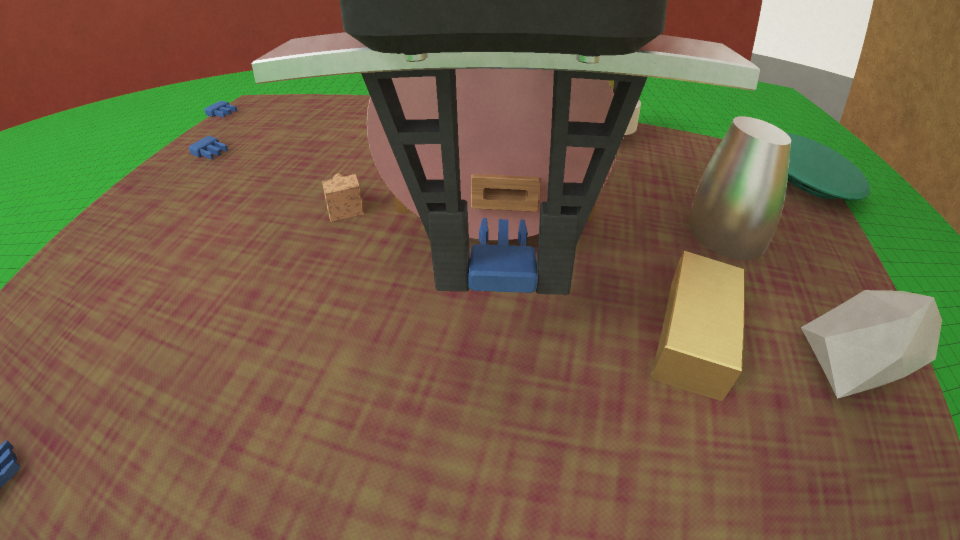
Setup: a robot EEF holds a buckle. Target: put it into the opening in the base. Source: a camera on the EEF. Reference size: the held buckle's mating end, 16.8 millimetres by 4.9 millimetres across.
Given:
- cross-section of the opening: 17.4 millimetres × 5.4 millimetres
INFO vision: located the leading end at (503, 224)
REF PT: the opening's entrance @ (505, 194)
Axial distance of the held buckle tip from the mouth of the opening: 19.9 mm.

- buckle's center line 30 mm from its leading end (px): (502, 275)
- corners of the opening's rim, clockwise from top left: (483, 187), (527, 190), (526, 201), (483, 199)
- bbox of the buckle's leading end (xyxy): [482, 217, 524, 230]
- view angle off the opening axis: 32°
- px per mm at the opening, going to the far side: 2.2
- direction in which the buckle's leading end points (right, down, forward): [0.04, -0.61, 0.79]
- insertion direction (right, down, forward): [0.08, -0.66, 0.75]
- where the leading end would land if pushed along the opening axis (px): (505, 195)
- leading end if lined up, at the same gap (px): (503, 224)
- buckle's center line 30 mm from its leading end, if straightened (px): (499, 280)
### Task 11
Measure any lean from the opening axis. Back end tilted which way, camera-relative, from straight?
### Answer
Toward the camera.
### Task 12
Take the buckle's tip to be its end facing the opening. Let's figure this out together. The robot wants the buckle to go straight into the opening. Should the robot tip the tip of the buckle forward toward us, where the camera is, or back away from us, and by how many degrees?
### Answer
Forward toward us, 4 degrees.
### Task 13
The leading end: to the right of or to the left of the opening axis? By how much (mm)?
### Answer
0 mm
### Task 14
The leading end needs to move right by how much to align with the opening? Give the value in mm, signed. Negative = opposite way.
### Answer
0
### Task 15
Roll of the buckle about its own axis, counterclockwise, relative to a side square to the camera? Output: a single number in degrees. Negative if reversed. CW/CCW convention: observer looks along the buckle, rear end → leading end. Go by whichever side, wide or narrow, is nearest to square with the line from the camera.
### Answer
-2
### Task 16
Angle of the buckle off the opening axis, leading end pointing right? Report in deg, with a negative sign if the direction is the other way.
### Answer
-2
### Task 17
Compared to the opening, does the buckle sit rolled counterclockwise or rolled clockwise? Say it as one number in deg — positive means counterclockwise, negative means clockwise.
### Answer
0
